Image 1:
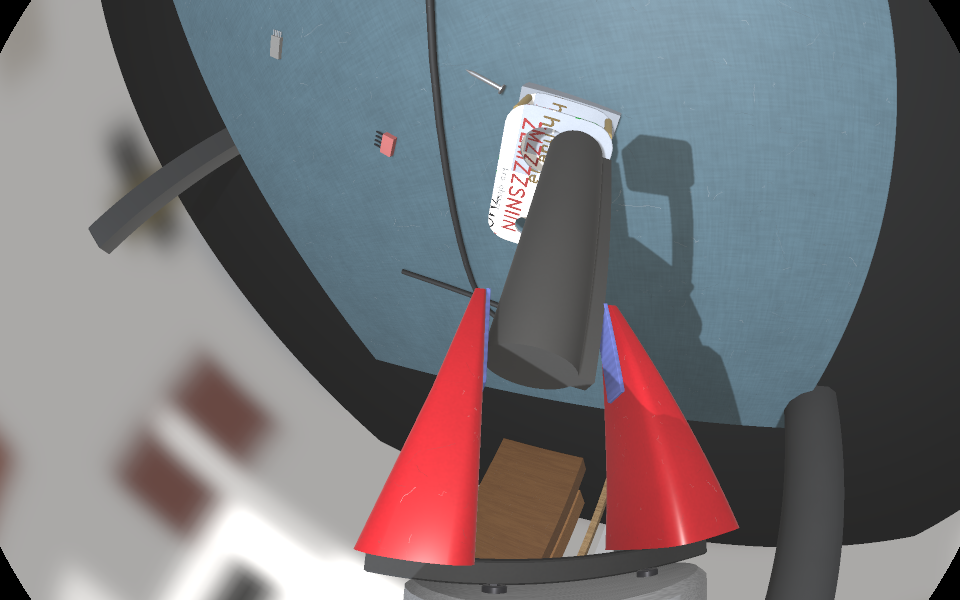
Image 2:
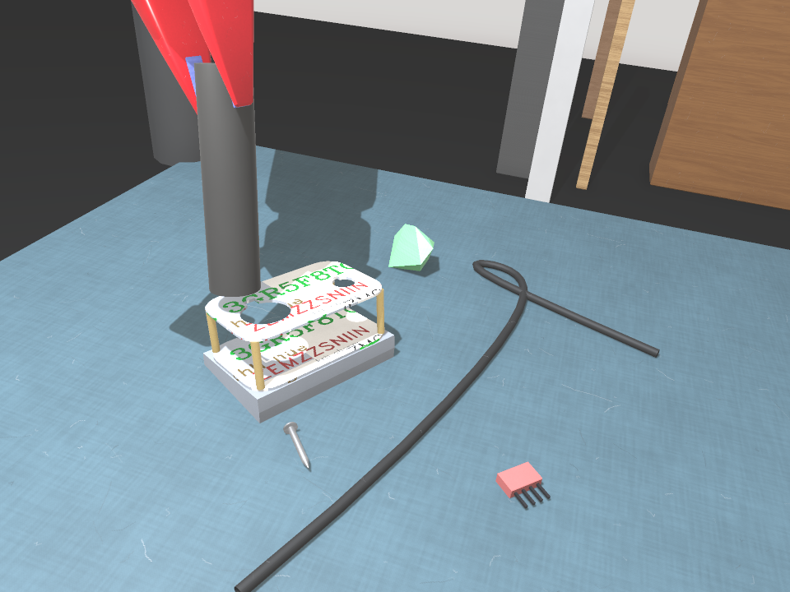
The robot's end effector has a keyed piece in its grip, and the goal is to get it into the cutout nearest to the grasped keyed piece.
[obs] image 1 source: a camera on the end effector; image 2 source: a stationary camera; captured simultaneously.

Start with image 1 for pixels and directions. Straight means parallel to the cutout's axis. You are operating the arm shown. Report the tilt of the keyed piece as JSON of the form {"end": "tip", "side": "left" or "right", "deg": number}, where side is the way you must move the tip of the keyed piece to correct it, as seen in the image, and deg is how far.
{"end": "tip", "side": "right", "deg": 3.3}
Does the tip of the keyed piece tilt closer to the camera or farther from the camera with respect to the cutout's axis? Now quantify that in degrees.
Closer, 6.3°
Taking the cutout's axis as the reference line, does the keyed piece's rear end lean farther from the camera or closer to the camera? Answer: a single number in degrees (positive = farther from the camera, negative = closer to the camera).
6.3
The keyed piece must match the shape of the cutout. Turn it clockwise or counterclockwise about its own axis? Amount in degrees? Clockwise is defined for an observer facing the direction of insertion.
0.0°
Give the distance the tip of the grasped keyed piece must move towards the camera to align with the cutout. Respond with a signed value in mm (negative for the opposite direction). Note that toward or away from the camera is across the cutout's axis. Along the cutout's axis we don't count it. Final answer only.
-10.4
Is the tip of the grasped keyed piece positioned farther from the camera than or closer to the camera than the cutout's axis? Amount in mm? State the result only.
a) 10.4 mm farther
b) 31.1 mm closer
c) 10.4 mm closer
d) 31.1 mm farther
c
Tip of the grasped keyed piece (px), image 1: (575, 154)
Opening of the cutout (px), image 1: (545, 150)
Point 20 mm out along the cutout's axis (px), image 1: (539, 163)
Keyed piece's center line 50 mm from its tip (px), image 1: (565, 208)
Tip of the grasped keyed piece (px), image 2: (235, 287)
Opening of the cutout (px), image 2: (265, 311)
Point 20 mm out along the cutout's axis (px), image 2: (262, 282)
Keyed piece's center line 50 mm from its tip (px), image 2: (231, 207)
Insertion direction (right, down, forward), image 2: [0.01, 0.89, 0.46]
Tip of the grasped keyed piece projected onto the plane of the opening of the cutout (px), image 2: (237, 306)
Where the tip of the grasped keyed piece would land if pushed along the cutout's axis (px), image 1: (577, 146)
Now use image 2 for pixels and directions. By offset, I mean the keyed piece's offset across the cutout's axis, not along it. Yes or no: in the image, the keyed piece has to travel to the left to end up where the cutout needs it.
No
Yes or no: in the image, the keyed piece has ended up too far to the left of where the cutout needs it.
Yes
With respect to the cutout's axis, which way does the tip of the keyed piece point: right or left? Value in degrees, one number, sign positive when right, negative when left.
-4.6
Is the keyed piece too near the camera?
No
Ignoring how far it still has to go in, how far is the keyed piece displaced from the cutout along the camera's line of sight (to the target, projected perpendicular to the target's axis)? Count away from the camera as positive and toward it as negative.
+11.6 mm
